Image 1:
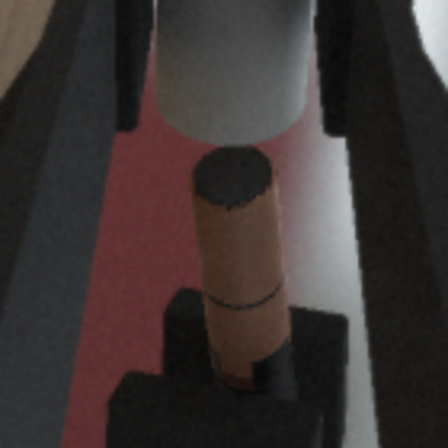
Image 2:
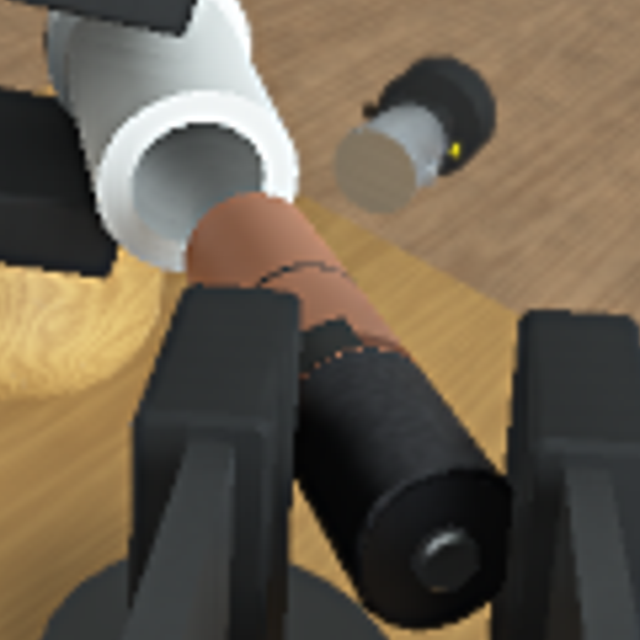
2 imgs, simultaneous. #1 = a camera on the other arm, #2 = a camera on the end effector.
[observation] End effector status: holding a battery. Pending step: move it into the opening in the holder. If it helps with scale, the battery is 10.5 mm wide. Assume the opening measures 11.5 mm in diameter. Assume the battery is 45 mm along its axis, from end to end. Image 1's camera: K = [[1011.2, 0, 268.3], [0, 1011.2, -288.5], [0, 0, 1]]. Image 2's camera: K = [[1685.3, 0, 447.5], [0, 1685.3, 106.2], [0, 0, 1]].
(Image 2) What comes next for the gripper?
Tilt the battery's tail end 5° to the left and 5° further from the camera, pivoting on its tip. Shift the battery 2 mm to the left and 1 mm nearer to the camera. Then push it straight in.
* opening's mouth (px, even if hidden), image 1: (230, 92)
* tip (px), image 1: (232, 173)
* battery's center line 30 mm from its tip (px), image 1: (252, 359)
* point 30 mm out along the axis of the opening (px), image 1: (222, 297)
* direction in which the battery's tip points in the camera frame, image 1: [-0.07, -0.95, -0.32]
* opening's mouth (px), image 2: (198, 183)
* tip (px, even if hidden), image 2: (249, 253)
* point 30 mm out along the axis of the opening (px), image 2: (270, 375)
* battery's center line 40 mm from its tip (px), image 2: (418, 515)
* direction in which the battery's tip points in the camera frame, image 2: [-0.35, -0.30, 0.89]
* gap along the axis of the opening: 13 mm
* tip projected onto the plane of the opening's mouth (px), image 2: (220, 181)
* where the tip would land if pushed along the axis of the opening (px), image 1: (235, 82)

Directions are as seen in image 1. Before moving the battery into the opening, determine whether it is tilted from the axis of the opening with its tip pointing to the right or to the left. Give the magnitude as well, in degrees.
left, 7°
